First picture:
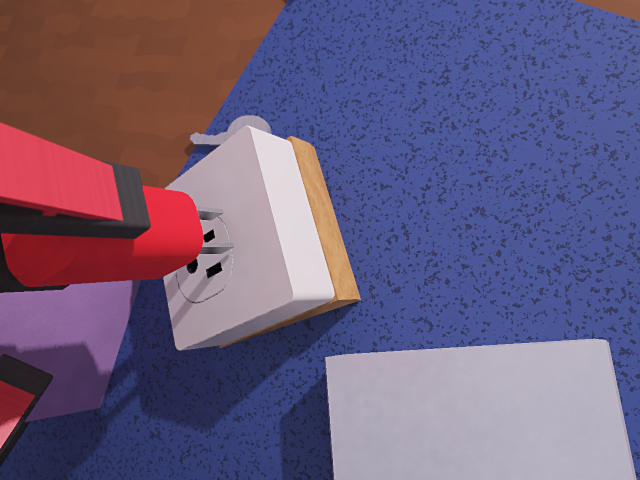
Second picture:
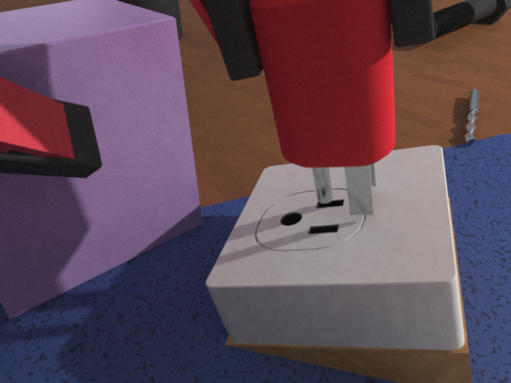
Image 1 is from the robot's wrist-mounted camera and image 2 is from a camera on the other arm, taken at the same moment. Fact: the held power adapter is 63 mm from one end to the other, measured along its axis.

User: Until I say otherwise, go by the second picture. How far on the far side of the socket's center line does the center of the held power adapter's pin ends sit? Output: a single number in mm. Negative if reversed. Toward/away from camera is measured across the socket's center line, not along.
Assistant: +1
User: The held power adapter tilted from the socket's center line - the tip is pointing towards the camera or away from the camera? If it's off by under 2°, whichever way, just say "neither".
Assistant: away
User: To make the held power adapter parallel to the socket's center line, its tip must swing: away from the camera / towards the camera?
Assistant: towards
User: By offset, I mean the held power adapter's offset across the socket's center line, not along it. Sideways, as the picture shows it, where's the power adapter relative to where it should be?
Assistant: Too far right
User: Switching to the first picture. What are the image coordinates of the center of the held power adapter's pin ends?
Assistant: (212, 237)
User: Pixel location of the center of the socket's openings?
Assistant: (201, 258)
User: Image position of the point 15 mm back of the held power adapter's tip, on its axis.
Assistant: (180, 236)
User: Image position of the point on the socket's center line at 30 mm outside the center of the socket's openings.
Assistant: (125, 254)
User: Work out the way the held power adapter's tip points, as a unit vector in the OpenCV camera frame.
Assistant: [0.48, 0.02, 0.88]
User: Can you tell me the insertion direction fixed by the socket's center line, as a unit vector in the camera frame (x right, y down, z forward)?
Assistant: [0.60, 0.08, 0.80]
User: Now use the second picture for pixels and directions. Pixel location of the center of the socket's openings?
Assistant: (309, 217)
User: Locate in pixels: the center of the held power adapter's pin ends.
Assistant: (345, 199)
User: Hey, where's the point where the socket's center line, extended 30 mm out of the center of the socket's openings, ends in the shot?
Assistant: (283, 126)
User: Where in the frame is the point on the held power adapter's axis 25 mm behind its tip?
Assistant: (336, 125)
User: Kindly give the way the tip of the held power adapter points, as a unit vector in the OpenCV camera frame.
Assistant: [0.21, 0.78, 0.58]
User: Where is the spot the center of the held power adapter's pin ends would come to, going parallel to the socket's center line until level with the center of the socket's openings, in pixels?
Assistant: (347, 206)
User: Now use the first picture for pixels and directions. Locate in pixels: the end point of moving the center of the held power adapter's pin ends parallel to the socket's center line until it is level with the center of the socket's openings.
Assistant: (217, 237)
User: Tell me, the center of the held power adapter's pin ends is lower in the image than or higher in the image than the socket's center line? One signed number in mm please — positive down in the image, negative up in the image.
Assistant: -8
